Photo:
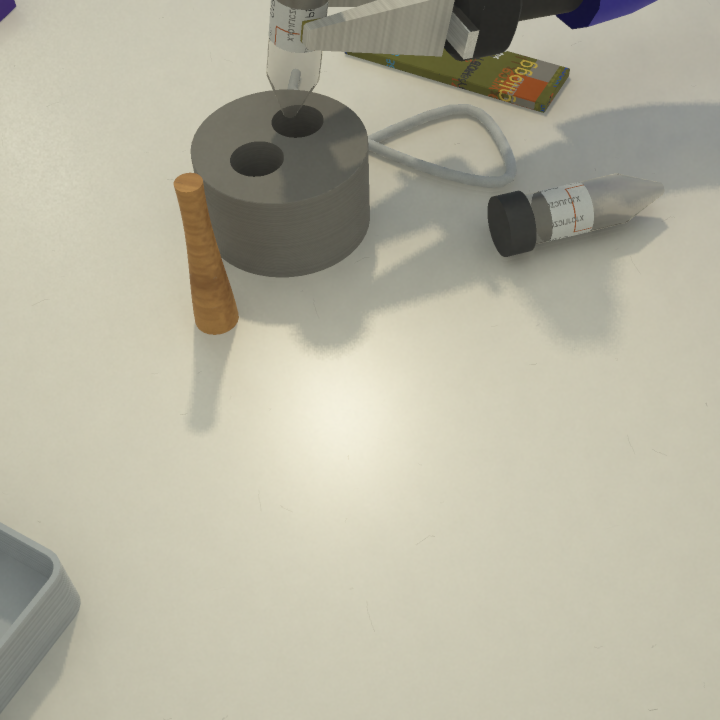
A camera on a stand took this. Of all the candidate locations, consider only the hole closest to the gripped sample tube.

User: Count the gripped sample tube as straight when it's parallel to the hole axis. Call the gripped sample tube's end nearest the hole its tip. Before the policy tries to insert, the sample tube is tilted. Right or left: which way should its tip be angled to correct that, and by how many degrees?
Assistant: Right, 9 degrees
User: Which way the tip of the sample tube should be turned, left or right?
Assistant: It should be turned to the right.
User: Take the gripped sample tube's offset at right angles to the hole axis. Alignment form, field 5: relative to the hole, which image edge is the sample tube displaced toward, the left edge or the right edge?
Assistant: Left edge
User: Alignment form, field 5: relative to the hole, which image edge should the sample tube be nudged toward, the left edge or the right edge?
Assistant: Right edge
